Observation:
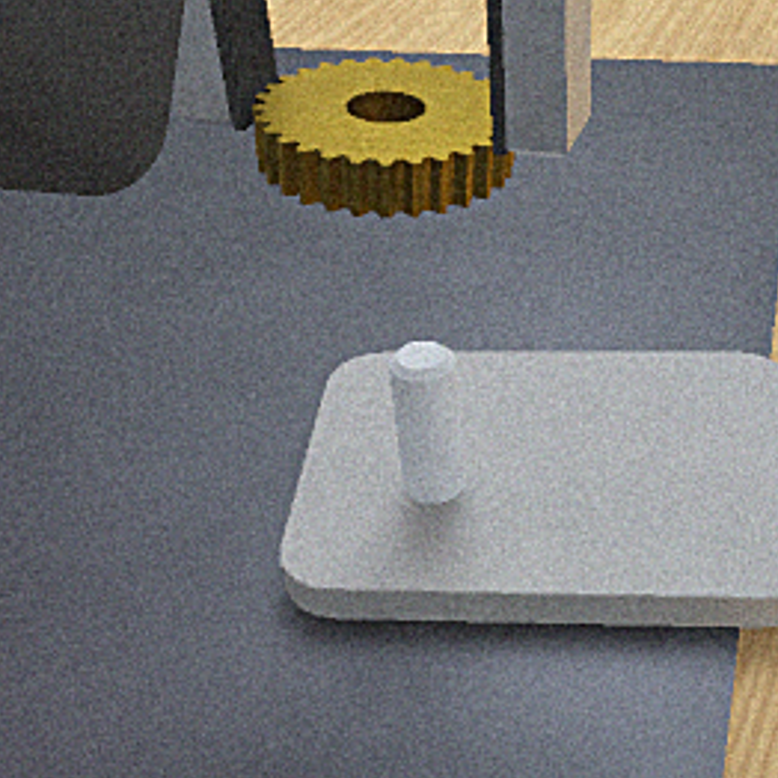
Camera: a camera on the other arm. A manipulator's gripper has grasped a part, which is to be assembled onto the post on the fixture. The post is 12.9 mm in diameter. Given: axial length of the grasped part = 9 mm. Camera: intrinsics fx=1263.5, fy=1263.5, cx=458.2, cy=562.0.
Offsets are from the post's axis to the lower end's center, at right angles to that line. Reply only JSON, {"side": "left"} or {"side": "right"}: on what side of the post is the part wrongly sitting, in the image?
{"side": "left"}
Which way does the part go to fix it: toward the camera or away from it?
Away from the camera, 4.5 mm.
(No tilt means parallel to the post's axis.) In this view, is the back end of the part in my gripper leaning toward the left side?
No
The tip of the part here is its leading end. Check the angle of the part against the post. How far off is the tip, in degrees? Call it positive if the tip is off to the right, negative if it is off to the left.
-5.9°
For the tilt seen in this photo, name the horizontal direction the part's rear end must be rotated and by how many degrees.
Left, 5.9°
